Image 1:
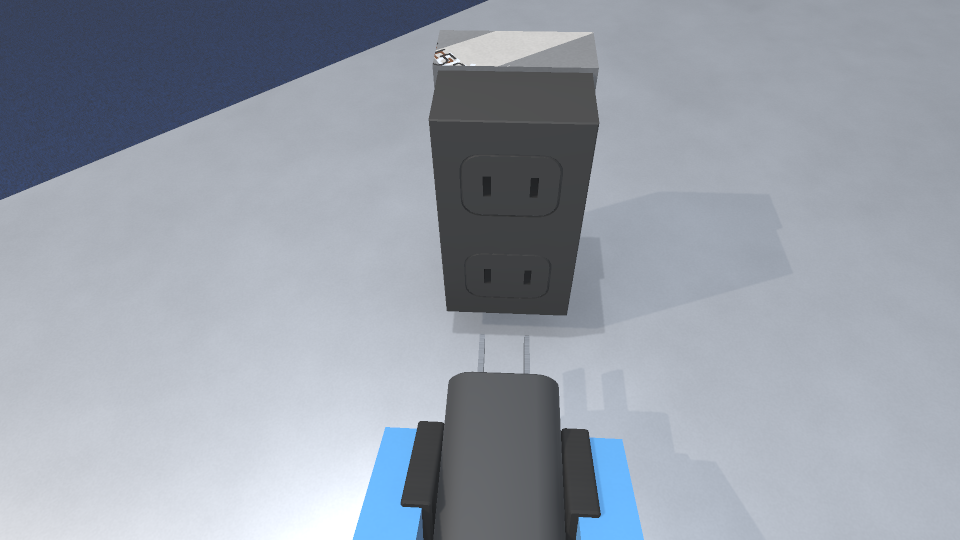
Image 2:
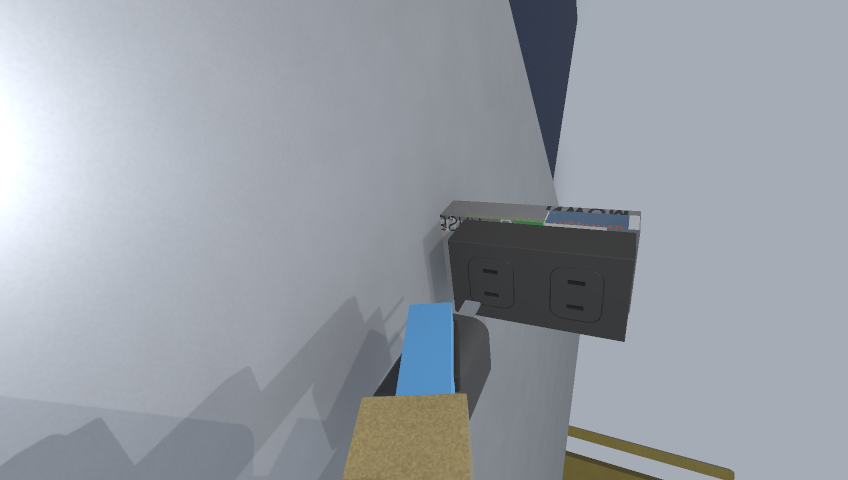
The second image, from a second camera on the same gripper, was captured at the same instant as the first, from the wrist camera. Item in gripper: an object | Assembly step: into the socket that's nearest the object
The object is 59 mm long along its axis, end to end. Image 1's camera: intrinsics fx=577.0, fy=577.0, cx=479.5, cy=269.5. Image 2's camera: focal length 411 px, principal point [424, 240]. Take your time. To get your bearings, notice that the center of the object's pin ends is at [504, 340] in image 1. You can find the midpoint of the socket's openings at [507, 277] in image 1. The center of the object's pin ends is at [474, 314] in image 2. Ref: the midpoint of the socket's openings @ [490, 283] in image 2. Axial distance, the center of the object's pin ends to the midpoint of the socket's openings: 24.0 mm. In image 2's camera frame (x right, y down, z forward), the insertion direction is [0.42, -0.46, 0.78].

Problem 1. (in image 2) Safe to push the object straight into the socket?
Yes. It's lined up and straight, so guide it straight in.
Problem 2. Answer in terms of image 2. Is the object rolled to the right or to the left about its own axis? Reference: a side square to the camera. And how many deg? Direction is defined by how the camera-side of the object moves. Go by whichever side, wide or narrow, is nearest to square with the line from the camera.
25° left
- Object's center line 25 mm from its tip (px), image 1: [502, 420]
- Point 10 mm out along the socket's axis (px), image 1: [506, 301]
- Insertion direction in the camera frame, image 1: [0.06, -0.75, 0.65]
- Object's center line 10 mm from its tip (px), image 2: [466, 329]
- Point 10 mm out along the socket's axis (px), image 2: [484, 295]
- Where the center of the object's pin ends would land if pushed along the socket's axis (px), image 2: [490, 282]
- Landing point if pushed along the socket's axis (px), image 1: [506, 276]
